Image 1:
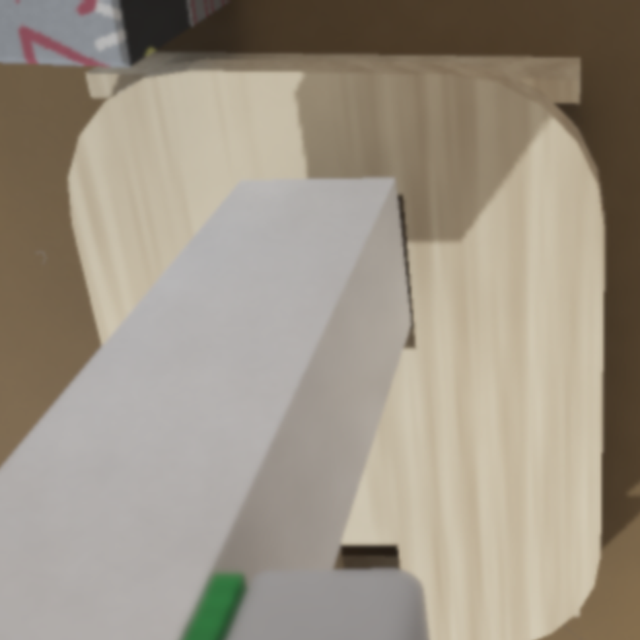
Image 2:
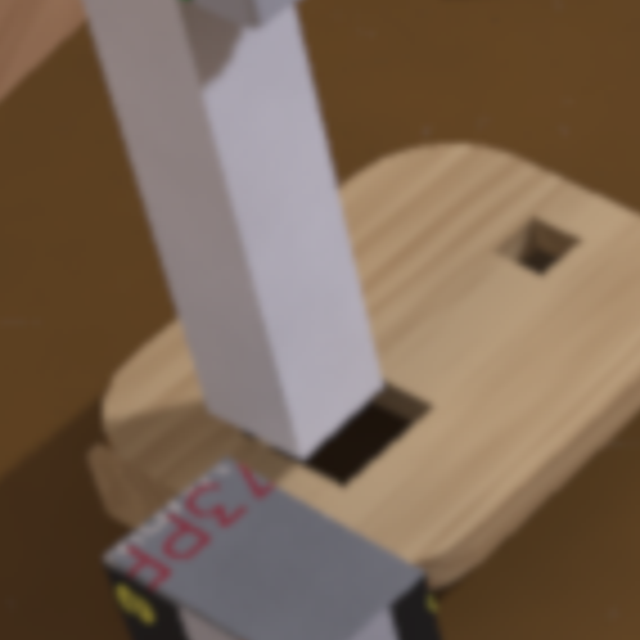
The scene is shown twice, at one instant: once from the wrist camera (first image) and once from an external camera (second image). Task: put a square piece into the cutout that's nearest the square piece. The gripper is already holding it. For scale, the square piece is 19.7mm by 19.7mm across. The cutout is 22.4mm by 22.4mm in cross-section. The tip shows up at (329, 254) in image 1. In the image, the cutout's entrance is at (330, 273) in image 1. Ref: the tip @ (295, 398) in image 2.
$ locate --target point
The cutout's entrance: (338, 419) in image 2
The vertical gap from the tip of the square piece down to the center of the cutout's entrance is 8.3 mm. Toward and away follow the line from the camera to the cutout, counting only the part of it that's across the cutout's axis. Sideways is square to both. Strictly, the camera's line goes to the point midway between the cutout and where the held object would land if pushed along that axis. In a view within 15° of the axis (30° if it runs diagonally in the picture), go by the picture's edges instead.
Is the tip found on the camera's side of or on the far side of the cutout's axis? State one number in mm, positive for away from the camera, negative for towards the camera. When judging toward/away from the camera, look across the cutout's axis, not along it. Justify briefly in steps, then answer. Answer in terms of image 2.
Image 2: tip at (295, 398), cutout at (338, 419)
Image 1: tip at (329, 254), cutout at (330, 273)
Let g be the gap along the axis, d the offset away from image 2's camera, and s the offset to the right in image 2
s ≈ -5.7 mm
In image 2 it looks 4.7 mm out along the axis: 0.72 g + 0.69 d + 0.01 s = 4.7
In image 1 it looks -1.2 mm across the axis (right is positive): 0.99 d - 0.12 s = -1.2
Solving: g = 8.4 mm, d = -1.9 mm
So: -1.9
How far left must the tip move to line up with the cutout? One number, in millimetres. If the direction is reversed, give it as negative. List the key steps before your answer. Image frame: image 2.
Tip at (295, 398), cutout at (338, 419)
Gap along the axis ≈ 8.3 mm
Pushed straight in, it lands at (305, 435)
Its miss has a component of 35.8 px left
Scale that way ≈ 6.25 px/mm
Offset = 35.8 / 6.25 = 5.7 mm
So: -5.7
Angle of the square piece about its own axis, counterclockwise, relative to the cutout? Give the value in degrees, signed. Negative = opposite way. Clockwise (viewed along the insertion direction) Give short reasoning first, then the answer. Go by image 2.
Across its tip, its midline runs from (254, 435) to (336, 362)
Matched to the cutout, that would run from (253, 434) to (337, 363)
So it's rolled about 1° counterclockwise
So: +1
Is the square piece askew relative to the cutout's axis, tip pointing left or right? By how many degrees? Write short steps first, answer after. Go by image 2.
Tip at (295, 398)
50 mm back along its center line: (230, 157)
If it were straight, that would be at (230, 157)
The difference has a component of 0.0 px left
At about 6.97 px/mm, that's 0.0 / 6.97 = 0.0 mm
Its back end leans asin(0.0 / 50) = 0° that way
So: 0°
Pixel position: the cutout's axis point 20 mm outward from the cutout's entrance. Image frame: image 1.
(301, 329)
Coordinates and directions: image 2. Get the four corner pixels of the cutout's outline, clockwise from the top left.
(240, 432), (333, 353), (435, 406), (344, 488)
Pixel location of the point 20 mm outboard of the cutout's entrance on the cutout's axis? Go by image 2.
(315, 330)
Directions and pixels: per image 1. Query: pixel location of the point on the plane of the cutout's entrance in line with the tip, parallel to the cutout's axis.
(340, 233)
